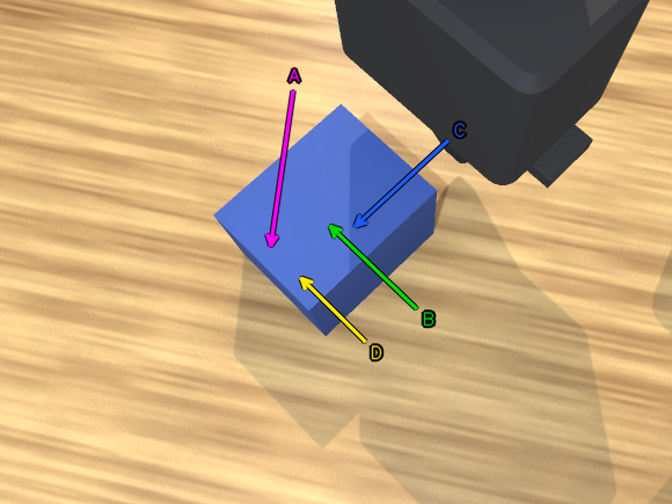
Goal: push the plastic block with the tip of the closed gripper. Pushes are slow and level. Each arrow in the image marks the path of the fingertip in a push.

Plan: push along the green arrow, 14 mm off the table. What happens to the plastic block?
It slides along with almost no turn.
